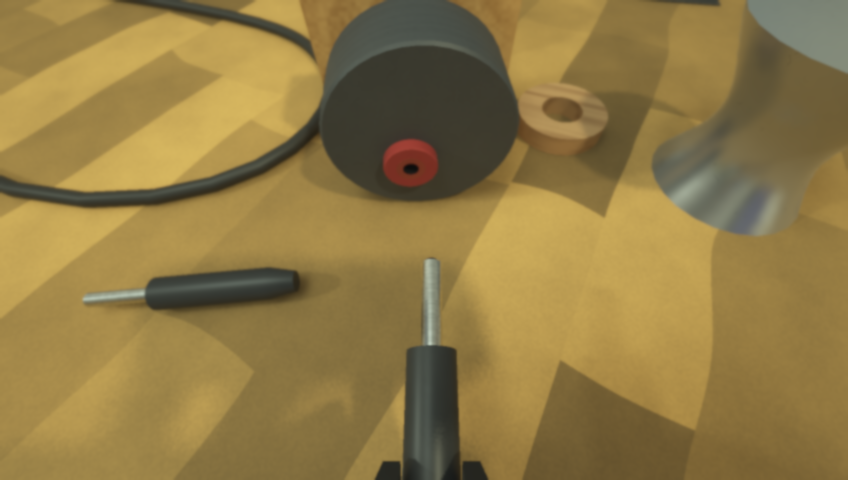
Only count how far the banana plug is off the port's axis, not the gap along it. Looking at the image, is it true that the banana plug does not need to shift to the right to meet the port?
Yes

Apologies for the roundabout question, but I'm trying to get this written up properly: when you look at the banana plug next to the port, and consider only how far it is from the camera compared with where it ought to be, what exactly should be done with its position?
Move it farther from the camera

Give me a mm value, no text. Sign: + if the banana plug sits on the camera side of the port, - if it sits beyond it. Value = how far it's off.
9.7

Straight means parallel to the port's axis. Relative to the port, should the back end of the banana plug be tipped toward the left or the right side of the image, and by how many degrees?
Toward the right side, 5 degrees

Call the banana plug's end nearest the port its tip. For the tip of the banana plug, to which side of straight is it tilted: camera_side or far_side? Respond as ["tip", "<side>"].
["tip", "camera_side"]
